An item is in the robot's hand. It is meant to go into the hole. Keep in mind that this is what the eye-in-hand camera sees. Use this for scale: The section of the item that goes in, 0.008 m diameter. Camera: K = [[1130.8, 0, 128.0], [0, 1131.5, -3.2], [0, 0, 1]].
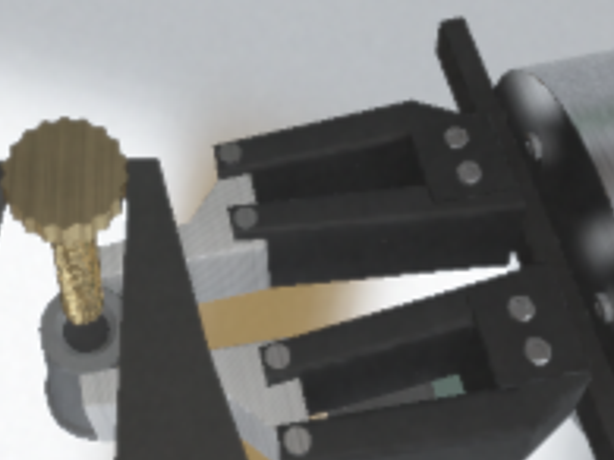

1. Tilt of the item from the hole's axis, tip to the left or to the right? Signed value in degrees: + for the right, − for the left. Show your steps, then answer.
Tip at [82, 304]
30 mm back along its center line: [72, 230]
If it were straight, that would be at [72, 230]
The difference has a component of 0.0 px to the left
At about 6.13 px/mm, that's 0.0 / 6.13 = 0.0 mm
Its back end leans asin(0.0 / 30) = 0° that way
So: 0
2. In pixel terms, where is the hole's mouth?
[85, 327]
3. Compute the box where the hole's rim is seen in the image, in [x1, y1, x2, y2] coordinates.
[62, 304, 109, 349]
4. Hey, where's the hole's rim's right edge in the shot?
[108, 323]
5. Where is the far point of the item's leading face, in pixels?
[80, 284]
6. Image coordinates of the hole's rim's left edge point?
[62, 330]
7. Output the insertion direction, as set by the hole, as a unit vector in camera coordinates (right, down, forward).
[0.02, 0.61, 0.79]
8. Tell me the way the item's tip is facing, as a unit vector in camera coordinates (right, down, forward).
[0.02, 0.61, 0.79]
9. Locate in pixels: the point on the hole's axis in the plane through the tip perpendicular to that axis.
[82, 304]
